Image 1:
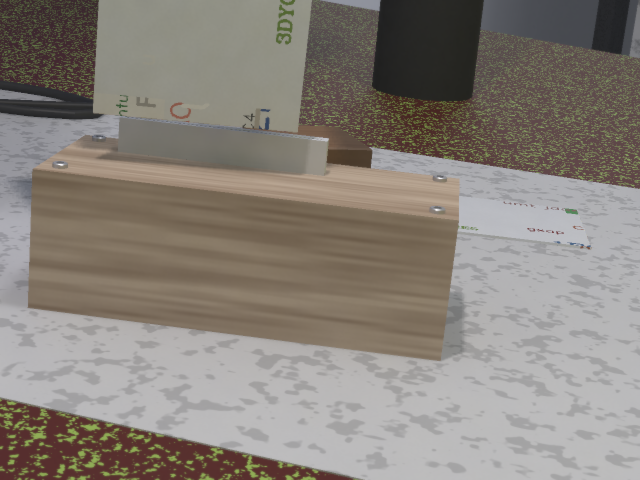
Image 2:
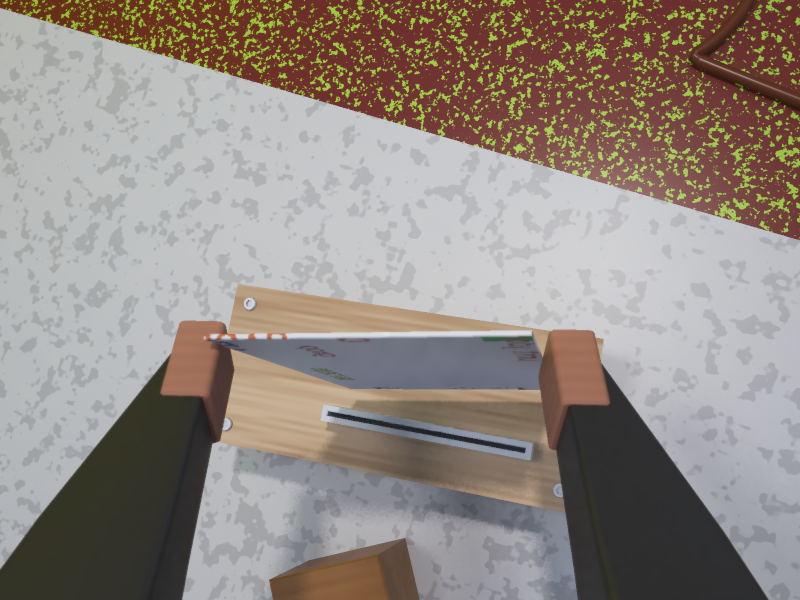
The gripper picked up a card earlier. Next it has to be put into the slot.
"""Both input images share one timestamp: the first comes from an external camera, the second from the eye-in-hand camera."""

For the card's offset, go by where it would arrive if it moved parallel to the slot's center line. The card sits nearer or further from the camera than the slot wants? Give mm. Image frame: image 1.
Nearer, 11.3 mm.

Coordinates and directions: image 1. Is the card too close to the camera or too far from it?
Too close

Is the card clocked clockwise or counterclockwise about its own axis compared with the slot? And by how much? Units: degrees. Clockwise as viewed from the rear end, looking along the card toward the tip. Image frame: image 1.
9 degrees counterclockwise

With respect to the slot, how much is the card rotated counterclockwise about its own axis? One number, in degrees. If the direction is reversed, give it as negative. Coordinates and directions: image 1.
9

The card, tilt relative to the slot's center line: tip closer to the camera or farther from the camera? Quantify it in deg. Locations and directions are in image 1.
3 degrees farther

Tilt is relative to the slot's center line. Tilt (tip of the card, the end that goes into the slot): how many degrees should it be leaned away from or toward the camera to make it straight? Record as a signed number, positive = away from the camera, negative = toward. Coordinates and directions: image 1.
-3°

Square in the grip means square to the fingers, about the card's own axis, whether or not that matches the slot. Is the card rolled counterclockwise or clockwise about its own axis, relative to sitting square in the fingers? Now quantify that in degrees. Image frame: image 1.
0 degrees

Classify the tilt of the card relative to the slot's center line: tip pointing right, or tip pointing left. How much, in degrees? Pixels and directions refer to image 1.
1 degree left
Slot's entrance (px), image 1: x=224, y=127
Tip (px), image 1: x=195, y=122
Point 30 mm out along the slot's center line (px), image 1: x=232, y=17
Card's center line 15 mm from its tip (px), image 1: x=200, y=66
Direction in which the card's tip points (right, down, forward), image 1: [-0.11, 0.94, 0.32]
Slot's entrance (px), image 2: x=423, y=431
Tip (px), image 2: x=449, y=387
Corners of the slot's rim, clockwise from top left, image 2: x=331, y=411, x=521, y=447, x=521, y=452, x=330, y=416
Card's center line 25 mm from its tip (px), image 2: x=431, y=377
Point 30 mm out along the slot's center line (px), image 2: x=398, y=431
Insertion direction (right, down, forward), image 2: [0.22, 0.16, 0.96]
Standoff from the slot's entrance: 3.0 mm
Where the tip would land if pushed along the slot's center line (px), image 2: x=451, y=388
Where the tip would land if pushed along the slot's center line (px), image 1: x=195, y=134

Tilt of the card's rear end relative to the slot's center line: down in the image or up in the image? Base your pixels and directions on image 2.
Up

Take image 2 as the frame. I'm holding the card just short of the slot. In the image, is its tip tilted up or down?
Down
